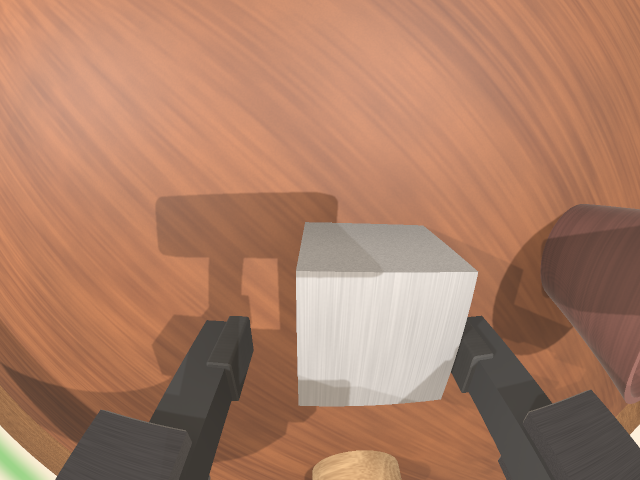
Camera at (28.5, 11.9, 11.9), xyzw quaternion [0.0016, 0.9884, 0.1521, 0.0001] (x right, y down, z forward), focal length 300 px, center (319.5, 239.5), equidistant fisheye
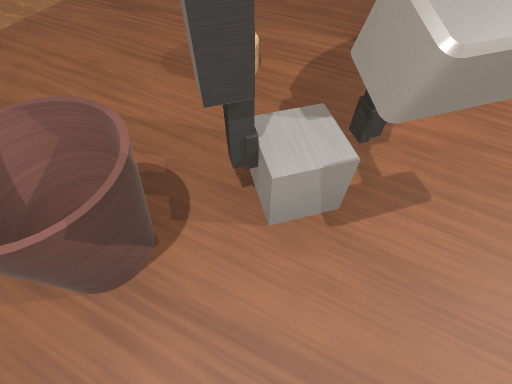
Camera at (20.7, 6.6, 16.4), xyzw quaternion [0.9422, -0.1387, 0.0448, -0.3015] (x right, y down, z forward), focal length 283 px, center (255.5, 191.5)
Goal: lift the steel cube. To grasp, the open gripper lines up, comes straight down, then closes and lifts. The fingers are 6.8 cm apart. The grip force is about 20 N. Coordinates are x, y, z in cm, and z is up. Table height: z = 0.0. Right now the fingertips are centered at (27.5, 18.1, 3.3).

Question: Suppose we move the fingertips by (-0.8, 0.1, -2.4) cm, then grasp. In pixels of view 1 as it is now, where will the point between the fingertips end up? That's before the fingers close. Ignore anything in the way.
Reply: (363, 304)

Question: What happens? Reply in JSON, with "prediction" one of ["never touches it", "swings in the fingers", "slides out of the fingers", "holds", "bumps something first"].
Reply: {"prediction": "holds"}

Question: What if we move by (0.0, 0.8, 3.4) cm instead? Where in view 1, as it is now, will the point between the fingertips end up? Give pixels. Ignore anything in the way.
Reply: (356, 426)

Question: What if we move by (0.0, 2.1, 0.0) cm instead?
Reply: (346, 378)
